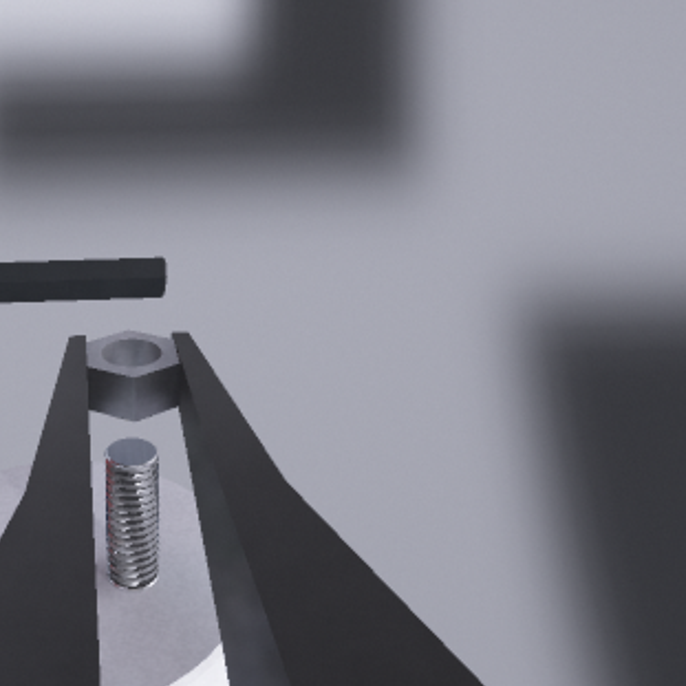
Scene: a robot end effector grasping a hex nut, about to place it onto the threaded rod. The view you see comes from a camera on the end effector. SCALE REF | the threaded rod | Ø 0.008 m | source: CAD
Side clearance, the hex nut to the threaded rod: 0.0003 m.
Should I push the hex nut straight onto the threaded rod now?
Yes. It's lined up and straight, so slide it straight on.

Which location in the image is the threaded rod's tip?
(131,451)

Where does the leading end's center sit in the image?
(132,396)

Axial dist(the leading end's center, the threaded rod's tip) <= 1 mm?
No

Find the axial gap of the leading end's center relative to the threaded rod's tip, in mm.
8.7

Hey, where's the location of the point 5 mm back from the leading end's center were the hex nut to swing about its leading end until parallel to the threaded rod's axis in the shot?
(131,364)

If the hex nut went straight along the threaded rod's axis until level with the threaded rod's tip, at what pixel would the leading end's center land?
(132,451)
